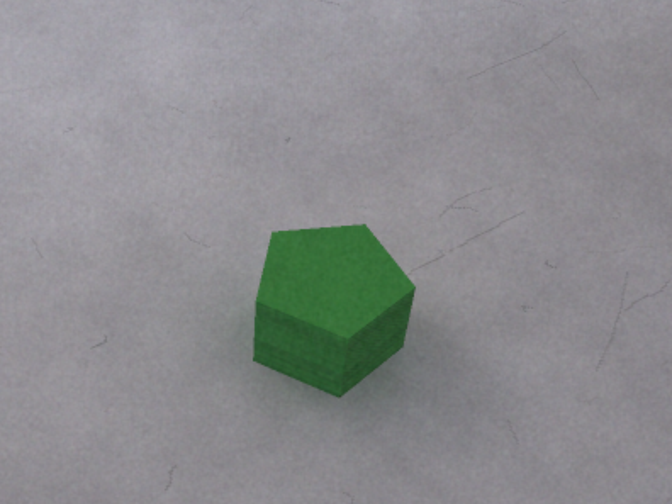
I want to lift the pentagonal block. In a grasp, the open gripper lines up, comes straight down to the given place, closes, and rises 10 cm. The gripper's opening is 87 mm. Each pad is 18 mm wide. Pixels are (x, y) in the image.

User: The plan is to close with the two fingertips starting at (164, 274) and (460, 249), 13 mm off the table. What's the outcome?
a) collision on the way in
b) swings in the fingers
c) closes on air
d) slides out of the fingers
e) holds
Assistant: e
